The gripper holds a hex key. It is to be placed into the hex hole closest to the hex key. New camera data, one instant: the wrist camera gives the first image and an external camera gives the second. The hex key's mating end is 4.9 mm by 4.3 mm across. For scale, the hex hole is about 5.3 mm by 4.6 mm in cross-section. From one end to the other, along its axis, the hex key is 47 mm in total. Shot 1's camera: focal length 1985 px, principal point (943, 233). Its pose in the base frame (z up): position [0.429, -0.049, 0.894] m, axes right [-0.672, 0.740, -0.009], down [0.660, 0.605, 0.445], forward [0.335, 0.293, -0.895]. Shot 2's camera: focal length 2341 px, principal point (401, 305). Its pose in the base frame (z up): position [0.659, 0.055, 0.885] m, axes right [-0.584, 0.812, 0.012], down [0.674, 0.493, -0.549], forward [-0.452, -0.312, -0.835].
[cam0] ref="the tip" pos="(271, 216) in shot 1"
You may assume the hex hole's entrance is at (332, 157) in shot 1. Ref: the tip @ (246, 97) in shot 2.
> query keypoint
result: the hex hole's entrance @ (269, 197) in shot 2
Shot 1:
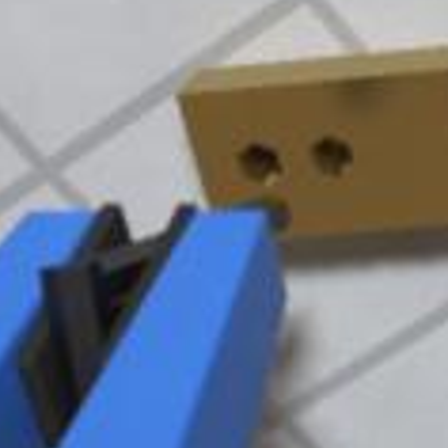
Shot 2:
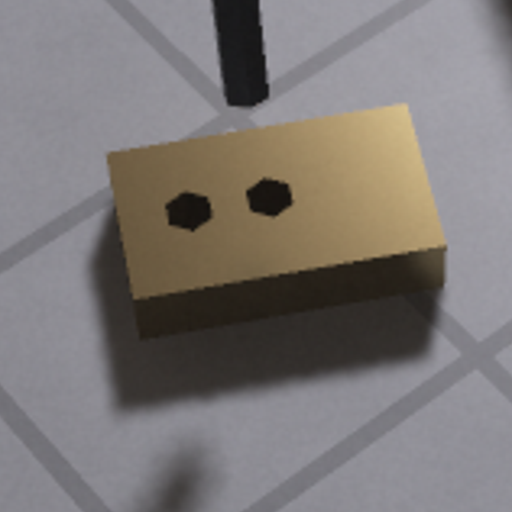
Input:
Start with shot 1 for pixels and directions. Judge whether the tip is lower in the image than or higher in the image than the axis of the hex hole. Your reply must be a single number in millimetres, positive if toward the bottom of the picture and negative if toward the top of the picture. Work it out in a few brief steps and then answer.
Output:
Tip at (271, 216), hex hole at (332, 157)
Gap along the axis ≈ 16.7 mm
Pushed straight in, it lands at (317, 153)
Its miss has a component of 3.6 px toward the top of the picture
Scale that way ≈ 8.01 px/mm
Offset = 3.6 / 8.01 = 0.4 mm
So: -0.4
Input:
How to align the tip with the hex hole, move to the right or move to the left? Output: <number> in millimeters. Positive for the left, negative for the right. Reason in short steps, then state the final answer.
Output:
Tip at (271, 216), hex hole at (332, 157)
Gap along the axis ≈ 16.7 mm
Pushed straight in, it lands at (317, 153)
Its miss has a component of 14.5 px to the left
Scale that way ≈ 8.65 px/mm
Offset = 14.5 / 8.65 = 1.7 mm
So: -1.7
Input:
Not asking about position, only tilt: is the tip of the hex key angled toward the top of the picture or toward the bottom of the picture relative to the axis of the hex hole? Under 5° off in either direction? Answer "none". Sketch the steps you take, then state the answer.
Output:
Tip at (271, 216)
30 mm back along its center line: (150, 263)
If it were straight, that would be at (172, 356)
The difference has a component of 86.7 px toward the top of the picture
At about 9.58 px/mm, that's 86.7 / 9.58 = 9.1 mm
Its tail end leans asin(9.1 / 30) = 18° that way, so its tip points toward the bottom of the picture
So: down
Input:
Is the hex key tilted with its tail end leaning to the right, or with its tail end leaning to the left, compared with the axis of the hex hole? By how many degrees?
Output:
left, 2°
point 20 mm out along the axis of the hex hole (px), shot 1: (278, 234)
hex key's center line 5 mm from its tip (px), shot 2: (241, 55)
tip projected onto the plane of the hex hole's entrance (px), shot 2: (253, 195)
